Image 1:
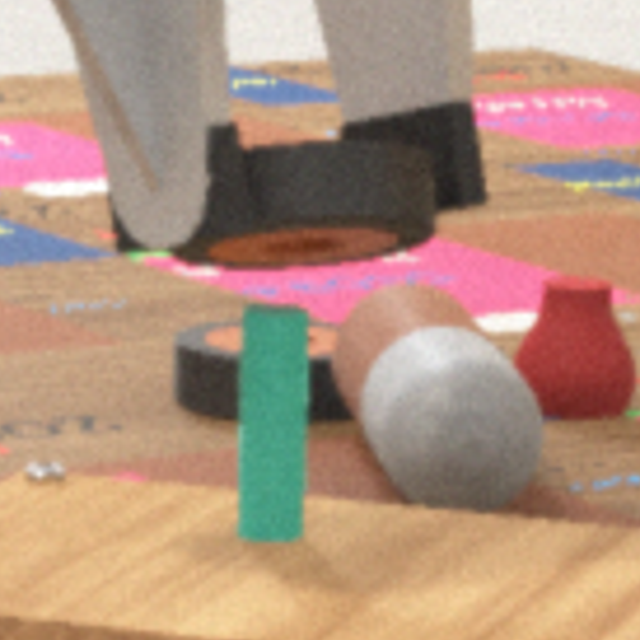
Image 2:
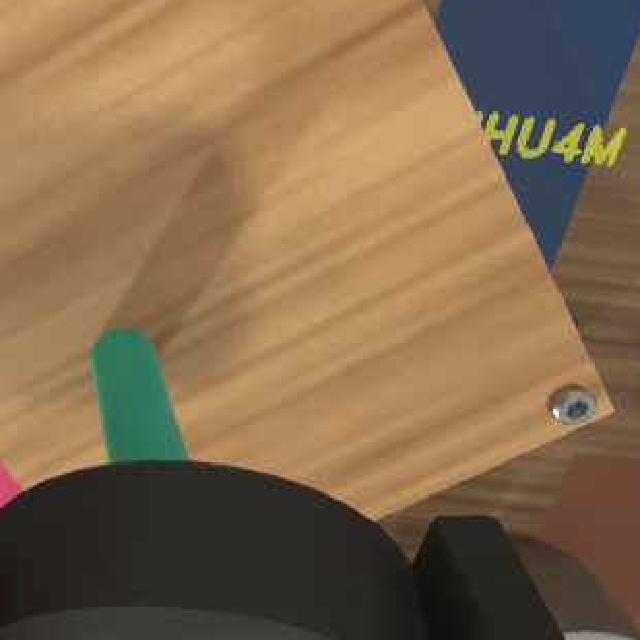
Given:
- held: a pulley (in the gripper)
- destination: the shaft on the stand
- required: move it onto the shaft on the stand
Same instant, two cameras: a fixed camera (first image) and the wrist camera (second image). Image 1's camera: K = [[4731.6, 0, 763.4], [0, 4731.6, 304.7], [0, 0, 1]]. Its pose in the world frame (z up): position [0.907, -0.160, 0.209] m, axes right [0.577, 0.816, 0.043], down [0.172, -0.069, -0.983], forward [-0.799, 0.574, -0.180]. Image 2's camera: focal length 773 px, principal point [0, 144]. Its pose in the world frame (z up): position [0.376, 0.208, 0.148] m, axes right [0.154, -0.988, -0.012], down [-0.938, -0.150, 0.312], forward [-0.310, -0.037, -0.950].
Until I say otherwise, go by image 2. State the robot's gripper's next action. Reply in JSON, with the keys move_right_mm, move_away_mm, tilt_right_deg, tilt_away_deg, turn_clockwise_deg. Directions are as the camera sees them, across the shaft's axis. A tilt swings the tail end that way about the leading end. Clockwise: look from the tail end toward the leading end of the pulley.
{"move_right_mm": -1.1, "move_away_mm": 5.3, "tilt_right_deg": 13, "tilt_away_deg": -17, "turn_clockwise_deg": 0}
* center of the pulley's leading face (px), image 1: [302, 246]
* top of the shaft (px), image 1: [275, 308]
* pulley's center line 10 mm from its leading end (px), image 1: [297, 179]
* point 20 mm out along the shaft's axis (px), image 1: [279, 174]
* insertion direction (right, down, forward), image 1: [-0.04, 0.98, 0.18]
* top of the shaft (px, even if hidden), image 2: [165, 533]
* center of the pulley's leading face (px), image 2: [185, 570]
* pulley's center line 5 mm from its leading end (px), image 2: [188, 627]
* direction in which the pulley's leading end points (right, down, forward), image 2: [0.15, -0.60, 0.79]
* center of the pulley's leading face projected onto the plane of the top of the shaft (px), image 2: [165, 493]
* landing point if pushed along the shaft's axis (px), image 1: [300, 314]
